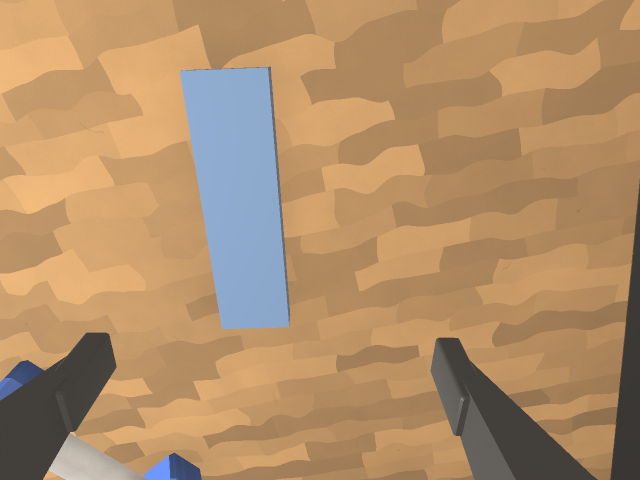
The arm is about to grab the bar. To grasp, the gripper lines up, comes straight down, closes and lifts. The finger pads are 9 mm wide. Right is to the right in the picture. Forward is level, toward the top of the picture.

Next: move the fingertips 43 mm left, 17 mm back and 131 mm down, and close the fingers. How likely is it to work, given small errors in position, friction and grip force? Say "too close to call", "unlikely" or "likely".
too close to call
